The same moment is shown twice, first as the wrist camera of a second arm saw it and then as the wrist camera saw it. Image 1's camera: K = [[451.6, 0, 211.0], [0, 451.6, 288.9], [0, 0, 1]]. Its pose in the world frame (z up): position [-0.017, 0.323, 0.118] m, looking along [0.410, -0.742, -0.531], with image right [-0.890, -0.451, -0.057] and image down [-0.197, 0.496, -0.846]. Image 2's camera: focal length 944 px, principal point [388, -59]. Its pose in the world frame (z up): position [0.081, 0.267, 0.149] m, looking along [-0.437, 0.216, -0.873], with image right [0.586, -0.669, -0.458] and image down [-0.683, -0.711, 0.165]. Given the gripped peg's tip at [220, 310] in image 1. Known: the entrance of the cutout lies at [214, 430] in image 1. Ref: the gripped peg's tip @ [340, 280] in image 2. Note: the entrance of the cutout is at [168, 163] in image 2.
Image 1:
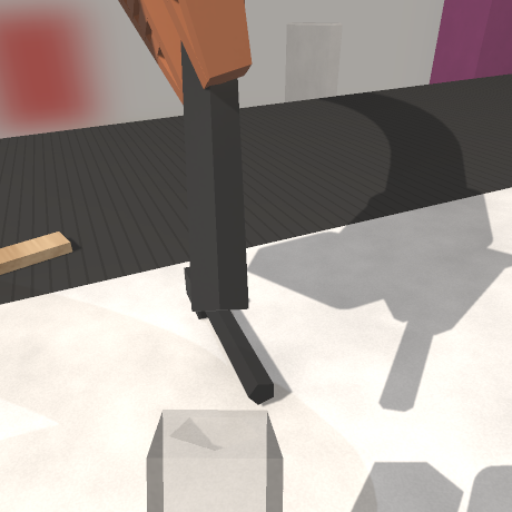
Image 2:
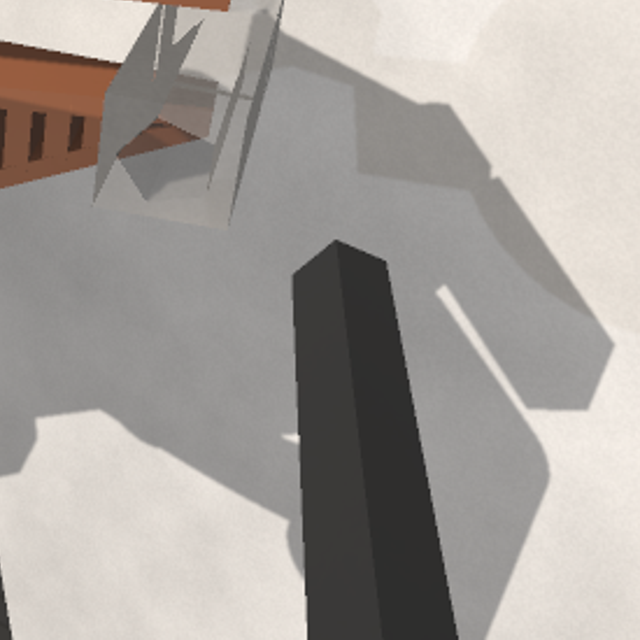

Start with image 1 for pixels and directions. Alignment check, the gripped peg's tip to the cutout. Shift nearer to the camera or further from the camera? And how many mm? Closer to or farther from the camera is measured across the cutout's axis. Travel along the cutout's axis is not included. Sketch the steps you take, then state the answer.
Image 1: tip at [220, 310], cutout at [214, 430]
Image 2: tip at [340, 280], cutout at [168, 163]
Let g be the gap along the axis, d the offset away from image 1's camera, and s the offset to the right in image 1
s ≈ 0.8 mm
In image 1 it looks 19.7 mm out along the axis: 0.93 g + 0.37 d = 19.7
In image 2 it looks 20.6 mm across the axis (right is positive): 0.98 d + 0.2 s = 20.6
Solving: g = 12.9 mm, d = 20.9 mm
Answer: nearer, 20.9 mm
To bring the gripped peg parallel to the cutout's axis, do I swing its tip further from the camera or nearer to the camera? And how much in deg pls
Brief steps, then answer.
If it were straight, the gripped peg would be seen about 83° from end-on
It's seen about 91° from end-on
Its rear end leans 91 - 83 = 8° further from the camera, so its tip points nearer to the camera
Answer: further, 8 degrees
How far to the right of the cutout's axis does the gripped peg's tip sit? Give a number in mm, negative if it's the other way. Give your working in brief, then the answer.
Tip at [220, 310], cutout at [214, 430]
Gap along the axis ≈ 13.0 mm
Pushed straight in, it lands at [220, 384]
Its miss has a component of 5.5 px to the right
Scale that way ≈ 6.63 px/mm
Offset = 5.5 / 6.63 = 0.8 mm
Answer: 0.8
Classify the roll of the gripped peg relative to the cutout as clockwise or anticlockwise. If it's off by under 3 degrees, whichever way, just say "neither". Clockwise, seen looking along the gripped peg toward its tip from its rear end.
neither
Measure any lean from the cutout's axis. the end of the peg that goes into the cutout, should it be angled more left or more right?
left
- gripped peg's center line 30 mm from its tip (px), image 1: [212, 139]
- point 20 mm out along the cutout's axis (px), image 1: [214, 274]
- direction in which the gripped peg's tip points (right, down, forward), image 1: [0.04, 1.00, -0.06]
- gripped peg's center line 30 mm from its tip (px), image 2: [373, 557]
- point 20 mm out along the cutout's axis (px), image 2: [117, 285]
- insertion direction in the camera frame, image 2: [0.01, -0.34, 0.94]
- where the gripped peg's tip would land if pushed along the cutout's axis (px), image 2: [347, 203]
